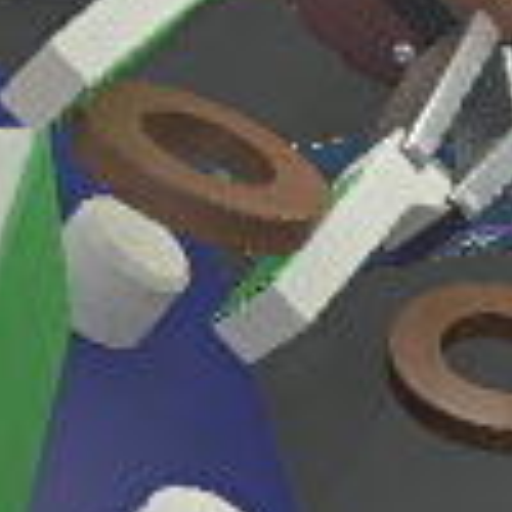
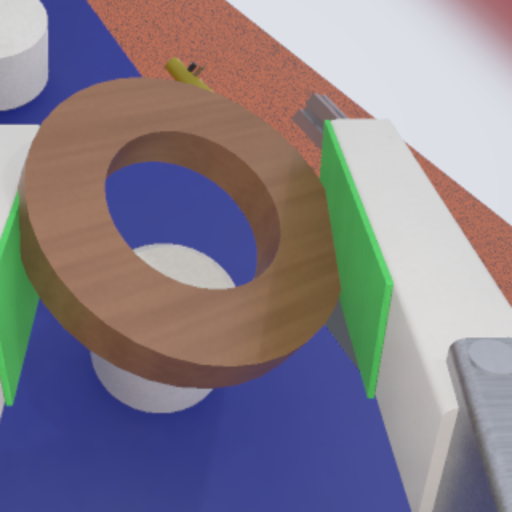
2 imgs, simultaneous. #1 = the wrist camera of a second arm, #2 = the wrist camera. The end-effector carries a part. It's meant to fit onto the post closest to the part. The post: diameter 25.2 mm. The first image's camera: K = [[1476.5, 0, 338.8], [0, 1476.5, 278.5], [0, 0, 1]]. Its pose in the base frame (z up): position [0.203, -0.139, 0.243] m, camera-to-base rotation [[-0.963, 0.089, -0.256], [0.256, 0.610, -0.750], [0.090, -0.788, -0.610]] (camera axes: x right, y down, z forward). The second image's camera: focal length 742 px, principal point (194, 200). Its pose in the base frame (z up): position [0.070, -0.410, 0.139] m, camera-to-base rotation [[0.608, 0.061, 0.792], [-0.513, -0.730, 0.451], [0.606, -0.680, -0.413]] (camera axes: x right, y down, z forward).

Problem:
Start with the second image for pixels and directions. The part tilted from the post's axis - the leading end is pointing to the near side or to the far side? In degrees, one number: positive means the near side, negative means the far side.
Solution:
4
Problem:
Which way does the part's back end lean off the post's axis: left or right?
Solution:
right
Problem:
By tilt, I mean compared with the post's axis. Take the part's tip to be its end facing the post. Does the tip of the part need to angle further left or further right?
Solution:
Further right
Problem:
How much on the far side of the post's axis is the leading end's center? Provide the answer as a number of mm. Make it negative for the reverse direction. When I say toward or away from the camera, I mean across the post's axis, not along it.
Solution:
2.3
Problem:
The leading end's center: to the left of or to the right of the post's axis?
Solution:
left
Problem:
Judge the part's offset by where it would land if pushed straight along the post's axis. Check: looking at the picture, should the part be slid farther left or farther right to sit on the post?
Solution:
Farther right
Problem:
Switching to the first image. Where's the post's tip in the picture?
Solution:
(141, 236)
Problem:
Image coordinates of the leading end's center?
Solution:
(192, 182)
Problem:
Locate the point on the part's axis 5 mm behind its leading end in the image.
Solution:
(203, 159)
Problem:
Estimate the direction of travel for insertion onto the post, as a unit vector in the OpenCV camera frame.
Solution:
[-0.63, 0.69, 0.35]
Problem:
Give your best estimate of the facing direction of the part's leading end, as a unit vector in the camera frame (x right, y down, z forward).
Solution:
[-0.42, 0.83, 0.38]
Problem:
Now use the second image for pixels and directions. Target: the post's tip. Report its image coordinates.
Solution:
(169, 300)
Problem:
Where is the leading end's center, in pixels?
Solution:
(176, 233)
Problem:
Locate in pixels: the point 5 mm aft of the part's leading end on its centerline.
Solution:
(188, 215)
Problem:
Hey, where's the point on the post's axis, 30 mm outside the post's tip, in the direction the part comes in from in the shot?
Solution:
(195, 193)
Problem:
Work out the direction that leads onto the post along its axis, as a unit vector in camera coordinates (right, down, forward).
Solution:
[-0.14, 0.59, 0.79]
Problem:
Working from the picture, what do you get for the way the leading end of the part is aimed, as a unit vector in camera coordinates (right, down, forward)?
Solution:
[-0.38, 0.57, 0.73]
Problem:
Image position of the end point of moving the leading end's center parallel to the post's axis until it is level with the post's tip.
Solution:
(164, 287)
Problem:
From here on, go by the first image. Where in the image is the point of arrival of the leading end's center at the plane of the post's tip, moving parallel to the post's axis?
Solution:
(141, 244)
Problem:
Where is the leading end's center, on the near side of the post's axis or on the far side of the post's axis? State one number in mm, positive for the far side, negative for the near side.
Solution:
-2.6
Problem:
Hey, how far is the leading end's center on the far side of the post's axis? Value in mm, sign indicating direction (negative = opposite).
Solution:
-2.6
